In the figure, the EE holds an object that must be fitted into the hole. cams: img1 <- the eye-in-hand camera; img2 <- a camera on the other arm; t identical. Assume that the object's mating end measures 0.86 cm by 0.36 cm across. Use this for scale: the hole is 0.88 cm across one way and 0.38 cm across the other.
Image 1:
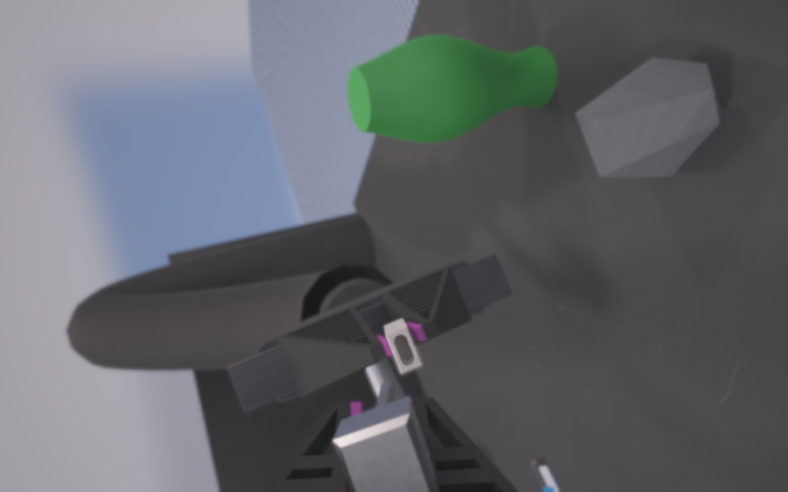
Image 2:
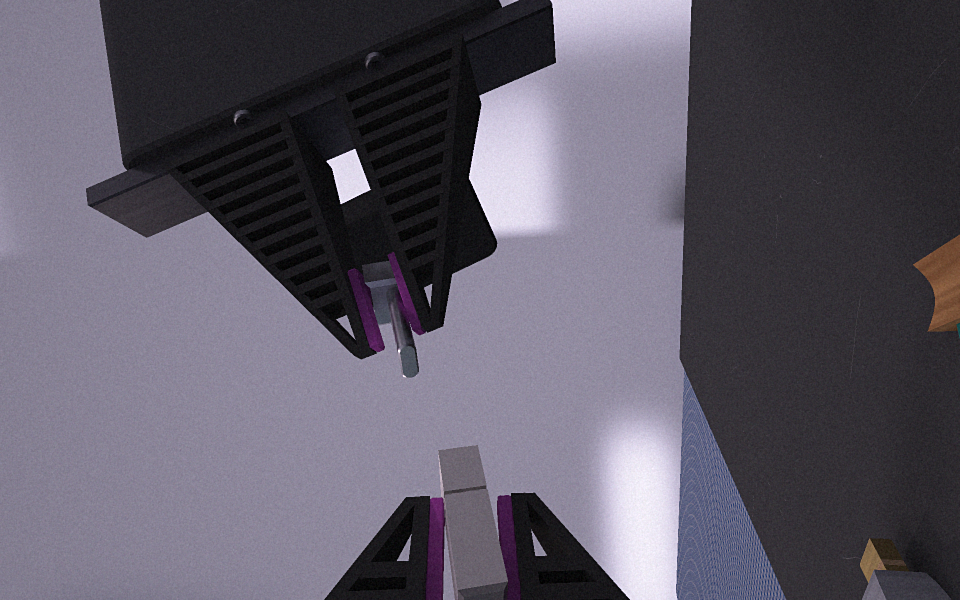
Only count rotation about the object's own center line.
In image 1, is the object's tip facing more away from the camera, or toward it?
away

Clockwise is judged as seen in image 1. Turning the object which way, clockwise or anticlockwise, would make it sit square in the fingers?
clockwise

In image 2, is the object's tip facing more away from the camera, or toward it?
toward

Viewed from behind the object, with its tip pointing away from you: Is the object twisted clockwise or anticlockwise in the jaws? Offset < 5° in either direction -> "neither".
anticlockwise
